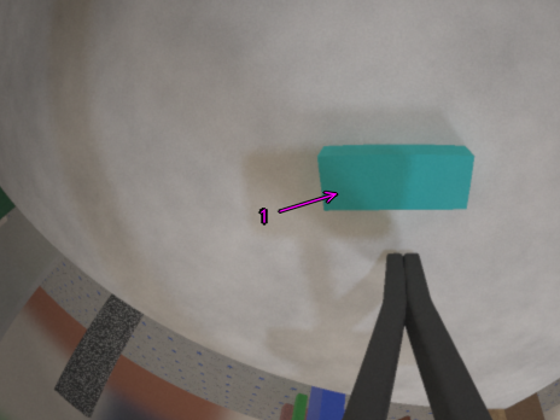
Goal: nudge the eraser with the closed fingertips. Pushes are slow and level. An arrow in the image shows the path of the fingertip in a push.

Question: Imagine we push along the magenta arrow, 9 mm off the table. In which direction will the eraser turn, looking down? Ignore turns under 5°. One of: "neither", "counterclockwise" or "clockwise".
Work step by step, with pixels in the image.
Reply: The push goes from (279, 211) to (335, 194).
In the image, it goes mostly right.
The center of mass is at (395, 176).
The push's line passes through the center of mass.
Pushing right, through the center of mass, slides it with almost no turn.
Answer: neither
